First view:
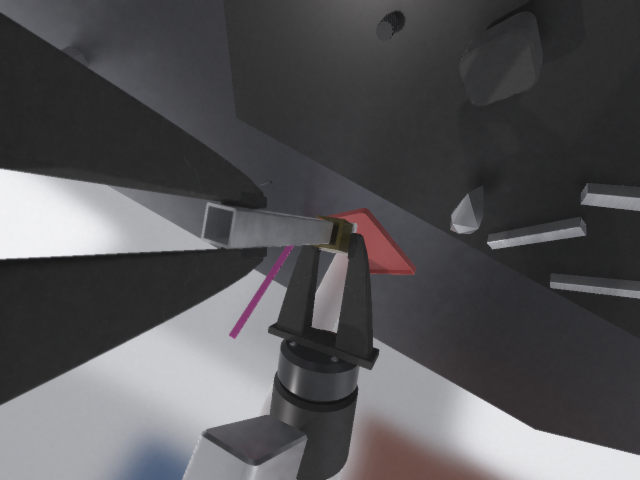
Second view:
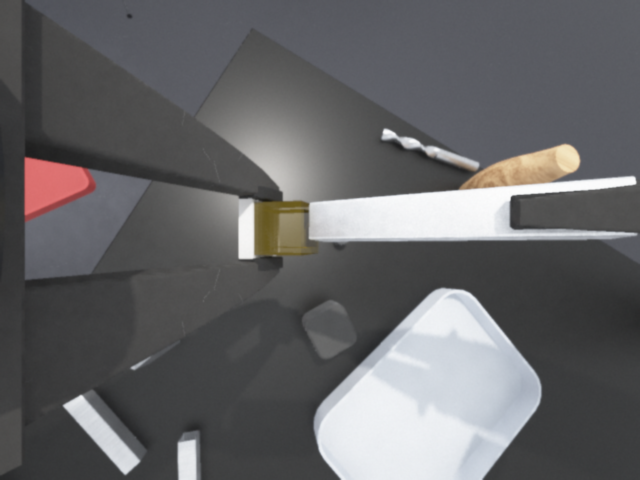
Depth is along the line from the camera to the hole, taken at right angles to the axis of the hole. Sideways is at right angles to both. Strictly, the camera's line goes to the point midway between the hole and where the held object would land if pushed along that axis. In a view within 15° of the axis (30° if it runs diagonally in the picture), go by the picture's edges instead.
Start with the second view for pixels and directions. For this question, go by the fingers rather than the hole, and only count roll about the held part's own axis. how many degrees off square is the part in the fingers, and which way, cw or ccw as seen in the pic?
12° cw

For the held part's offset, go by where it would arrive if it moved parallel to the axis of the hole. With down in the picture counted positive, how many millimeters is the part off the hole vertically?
-2.6 mm

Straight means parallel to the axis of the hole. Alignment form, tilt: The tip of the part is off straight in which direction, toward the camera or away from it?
The tip is off straight by 8° away from the camera.

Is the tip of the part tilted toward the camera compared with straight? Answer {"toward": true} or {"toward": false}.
{"toward": false}

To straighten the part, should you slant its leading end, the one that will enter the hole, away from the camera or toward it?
toward
